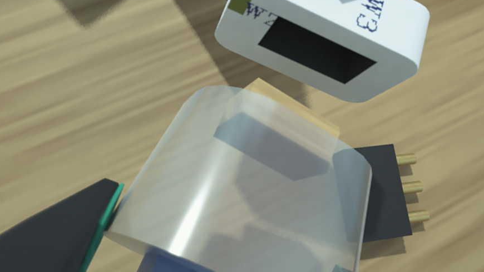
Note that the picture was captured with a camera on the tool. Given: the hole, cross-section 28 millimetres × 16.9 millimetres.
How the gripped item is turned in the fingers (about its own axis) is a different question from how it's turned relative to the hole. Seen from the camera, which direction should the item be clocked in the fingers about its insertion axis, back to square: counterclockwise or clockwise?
counterclockwise

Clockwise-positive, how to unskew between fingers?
-8°

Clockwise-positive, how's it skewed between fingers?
+8°

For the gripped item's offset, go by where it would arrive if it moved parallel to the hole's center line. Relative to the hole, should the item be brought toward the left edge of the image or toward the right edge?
It should be brought toward the right edge.

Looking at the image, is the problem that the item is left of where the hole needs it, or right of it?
It's left of it.

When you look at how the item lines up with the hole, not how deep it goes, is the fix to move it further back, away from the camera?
No

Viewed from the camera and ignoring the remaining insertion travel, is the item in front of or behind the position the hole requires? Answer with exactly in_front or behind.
behind

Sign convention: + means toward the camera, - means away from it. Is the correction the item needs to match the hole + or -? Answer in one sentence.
The correction is +.

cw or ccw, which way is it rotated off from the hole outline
cw

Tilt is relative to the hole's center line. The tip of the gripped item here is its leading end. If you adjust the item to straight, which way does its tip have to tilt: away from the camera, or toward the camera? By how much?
Toward the camera, 5 degrees

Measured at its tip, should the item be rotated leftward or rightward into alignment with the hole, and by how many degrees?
Leftward, 3°

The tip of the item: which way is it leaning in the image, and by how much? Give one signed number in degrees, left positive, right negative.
-3°

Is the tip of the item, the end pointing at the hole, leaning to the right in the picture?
Yes
